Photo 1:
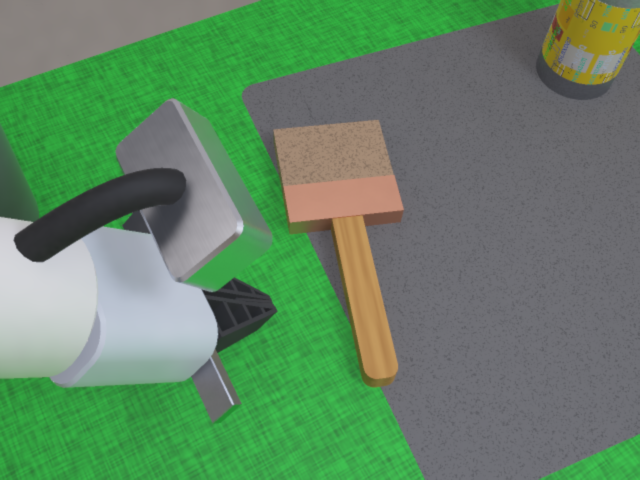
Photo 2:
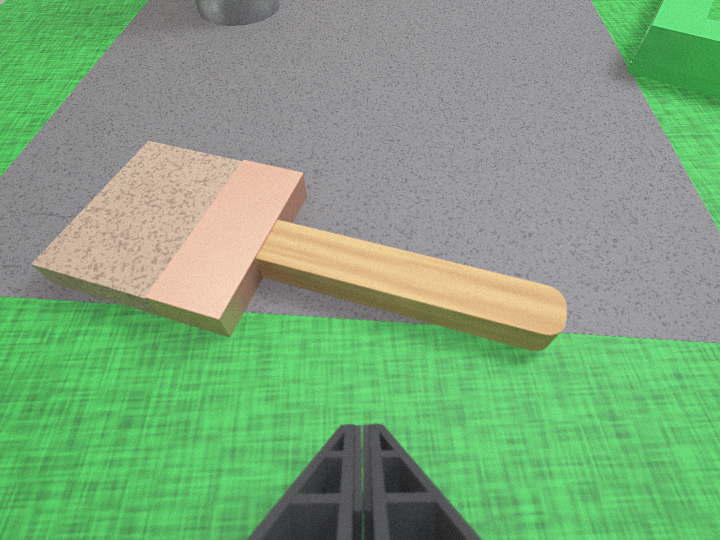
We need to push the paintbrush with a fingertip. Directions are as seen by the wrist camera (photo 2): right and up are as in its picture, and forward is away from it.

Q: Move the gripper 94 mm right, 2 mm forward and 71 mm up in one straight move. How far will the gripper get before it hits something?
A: All the way

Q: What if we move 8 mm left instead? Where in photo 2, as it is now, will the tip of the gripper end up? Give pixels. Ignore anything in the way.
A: (332, 454)

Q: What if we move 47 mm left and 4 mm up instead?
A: (183, 440)
